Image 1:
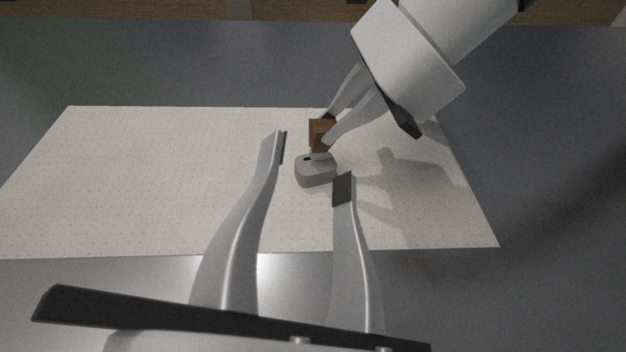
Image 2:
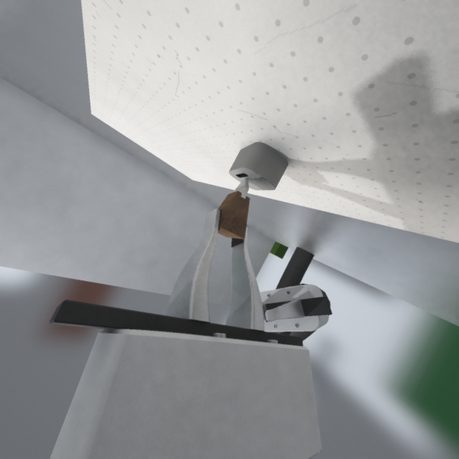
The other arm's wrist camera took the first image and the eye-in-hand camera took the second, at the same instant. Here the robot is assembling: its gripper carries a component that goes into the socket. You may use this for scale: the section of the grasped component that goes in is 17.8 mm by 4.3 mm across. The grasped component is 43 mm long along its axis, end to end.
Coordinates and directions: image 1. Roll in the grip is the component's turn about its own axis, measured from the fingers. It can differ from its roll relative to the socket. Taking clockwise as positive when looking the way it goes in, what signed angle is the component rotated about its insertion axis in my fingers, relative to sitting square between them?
-9.6°
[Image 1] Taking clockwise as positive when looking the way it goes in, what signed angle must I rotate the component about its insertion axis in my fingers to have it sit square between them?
9.6°
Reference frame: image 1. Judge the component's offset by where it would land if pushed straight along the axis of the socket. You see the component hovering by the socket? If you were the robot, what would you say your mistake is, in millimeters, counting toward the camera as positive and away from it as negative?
+2.9 mm
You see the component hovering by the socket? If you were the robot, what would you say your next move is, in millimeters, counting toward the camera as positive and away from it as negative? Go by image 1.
-2.9 mm
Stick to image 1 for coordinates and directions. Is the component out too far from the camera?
No
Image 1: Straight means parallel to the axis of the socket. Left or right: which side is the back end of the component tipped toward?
Right
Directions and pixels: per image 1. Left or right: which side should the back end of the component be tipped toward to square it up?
Left
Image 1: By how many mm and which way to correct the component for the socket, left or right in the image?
2.7 mm left
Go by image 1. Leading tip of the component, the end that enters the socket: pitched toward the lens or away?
Toward the lens
